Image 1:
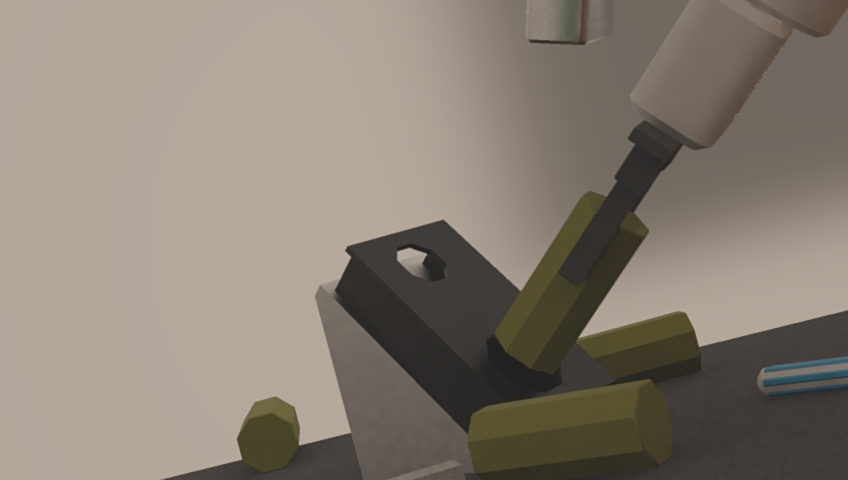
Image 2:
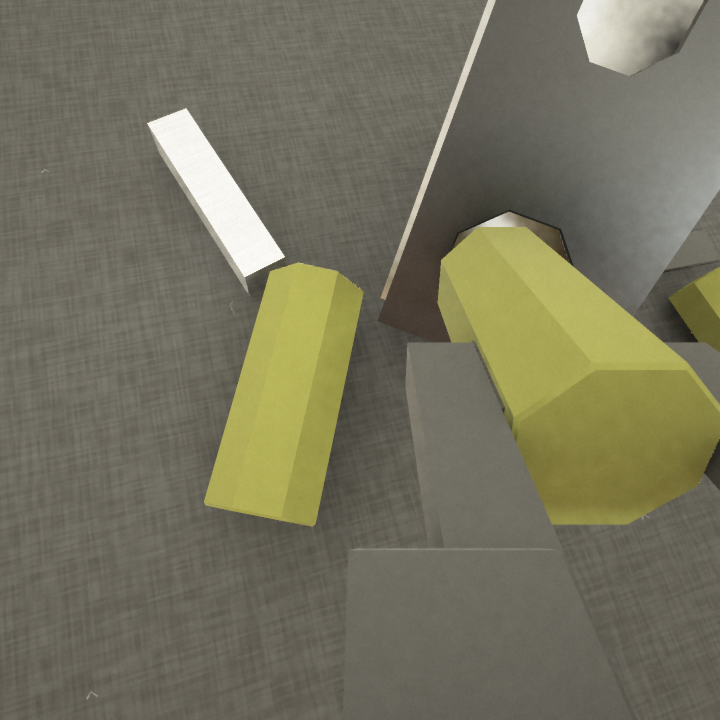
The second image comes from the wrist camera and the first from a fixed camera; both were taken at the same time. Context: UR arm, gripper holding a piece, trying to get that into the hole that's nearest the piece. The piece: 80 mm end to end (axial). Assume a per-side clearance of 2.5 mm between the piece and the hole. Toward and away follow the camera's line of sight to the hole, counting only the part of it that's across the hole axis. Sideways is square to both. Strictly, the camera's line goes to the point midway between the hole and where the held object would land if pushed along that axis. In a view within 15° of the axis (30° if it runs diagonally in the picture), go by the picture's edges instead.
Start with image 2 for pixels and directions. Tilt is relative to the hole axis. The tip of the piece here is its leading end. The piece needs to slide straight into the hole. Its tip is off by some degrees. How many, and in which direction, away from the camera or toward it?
4 degrees, toward the camera.
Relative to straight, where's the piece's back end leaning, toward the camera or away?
It's leaning away from the camera.
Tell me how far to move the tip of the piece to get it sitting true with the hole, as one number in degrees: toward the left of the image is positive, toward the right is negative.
-11°
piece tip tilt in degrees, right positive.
-11
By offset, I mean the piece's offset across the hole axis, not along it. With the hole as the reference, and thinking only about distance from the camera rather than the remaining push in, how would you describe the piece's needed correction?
Further from the camera
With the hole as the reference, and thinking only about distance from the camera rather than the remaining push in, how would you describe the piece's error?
Closer to the camera than the target
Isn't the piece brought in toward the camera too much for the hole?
Yes
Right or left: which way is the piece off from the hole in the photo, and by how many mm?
Left, 3.6 mm
